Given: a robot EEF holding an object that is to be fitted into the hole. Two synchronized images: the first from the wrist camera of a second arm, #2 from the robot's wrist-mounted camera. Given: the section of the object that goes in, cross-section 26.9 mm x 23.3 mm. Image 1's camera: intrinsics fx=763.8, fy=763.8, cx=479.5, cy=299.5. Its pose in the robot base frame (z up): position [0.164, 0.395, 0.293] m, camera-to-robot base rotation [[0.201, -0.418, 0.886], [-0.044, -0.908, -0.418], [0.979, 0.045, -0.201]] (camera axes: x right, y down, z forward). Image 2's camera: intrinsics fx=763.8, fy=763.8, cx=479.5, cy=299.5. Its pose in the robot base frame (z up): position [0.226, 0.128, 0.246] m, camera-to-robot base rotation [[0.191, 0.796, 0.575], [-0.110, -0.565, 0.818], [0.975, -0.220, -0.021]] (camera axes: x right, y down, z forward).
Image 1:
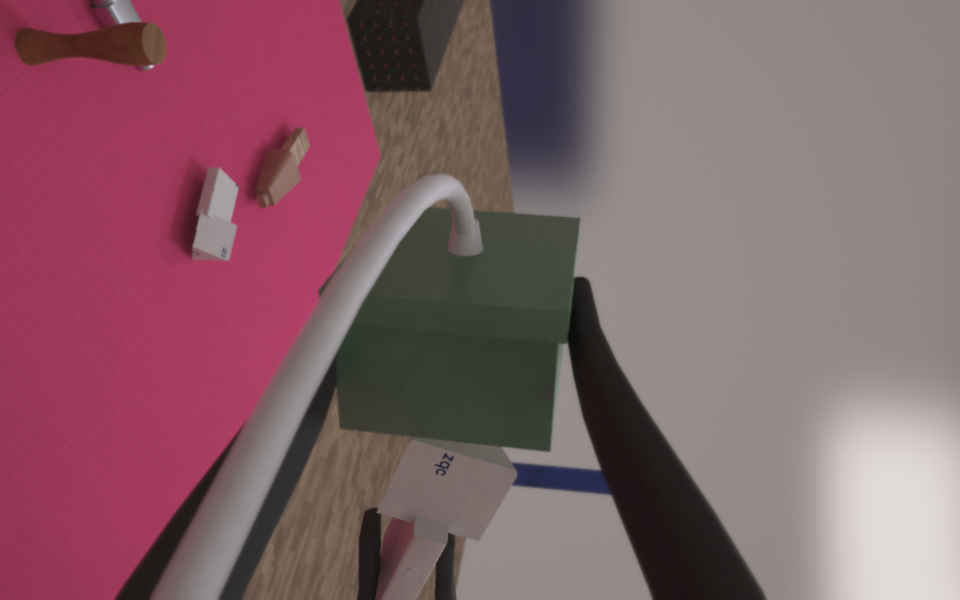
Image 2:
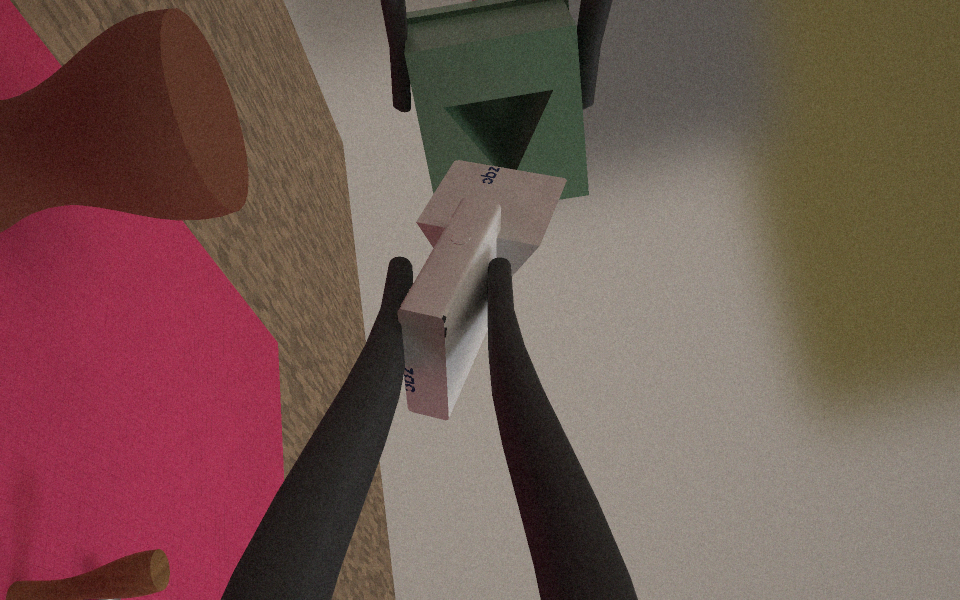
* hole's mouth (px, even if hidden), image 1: (463, 379)
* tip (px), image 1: (466, 433)
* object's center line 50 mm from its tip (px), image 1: (401, 559)
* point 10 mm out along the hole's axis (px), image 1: (463, 417)
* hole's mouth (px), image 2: (502, 128)
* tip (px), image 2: (510, 195)
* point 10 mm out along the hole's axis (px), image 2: (505, 144)
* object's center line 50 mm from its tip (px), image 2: (438, 339)
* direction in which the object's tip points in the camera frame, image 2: [0.30, -0.65, 0.70]
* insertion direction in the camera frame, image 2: [-0.05, -0.58, 0.82]
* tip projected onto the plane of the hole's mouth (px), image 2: (504, 159)
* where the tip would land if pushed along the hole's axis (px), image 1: (467, 360)
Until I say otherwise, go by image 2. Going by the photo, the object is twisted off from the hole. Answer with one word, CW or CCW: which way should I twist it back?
CCW
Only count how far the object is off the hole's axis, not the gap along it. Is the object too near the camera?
No
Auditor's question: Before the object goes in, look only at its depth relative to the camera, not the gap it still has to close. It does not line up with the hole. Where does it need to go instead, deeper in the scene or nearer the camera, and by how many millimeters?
Nearer the camera, 8 mm
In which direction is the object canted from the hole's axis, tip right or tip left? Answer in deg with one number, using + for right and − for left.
21
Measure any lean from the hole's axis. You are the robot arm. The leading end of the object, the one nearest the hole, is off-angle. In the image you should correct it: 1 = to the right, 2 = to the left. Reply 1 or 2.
2
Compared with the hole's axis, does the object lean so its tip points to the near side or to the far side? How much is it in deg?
near side, 4 degrees
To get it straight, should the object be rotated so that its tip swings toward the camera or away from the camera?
Away from the camera
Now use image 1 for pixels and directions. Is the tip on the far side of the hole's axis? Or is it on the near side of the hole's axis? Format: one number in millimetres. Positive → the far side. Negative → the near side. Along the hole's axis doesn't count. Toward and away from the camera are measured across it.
8
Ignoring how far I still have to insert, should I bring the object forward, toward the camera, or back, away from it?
I should bring it forward.
